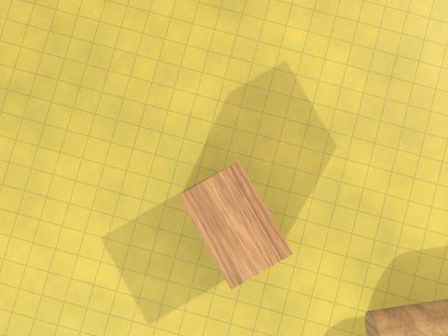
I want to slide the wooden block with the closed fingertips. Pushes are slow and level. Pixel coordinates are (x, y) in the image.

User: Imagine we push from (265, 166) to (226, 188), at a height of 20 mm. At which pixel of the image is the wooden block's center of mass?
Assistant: (233, 221)

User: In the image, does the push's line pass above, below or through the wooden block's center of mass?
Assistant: Above it

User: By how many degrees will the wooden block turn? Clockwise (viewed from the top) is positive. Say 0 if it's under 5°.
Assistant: -28
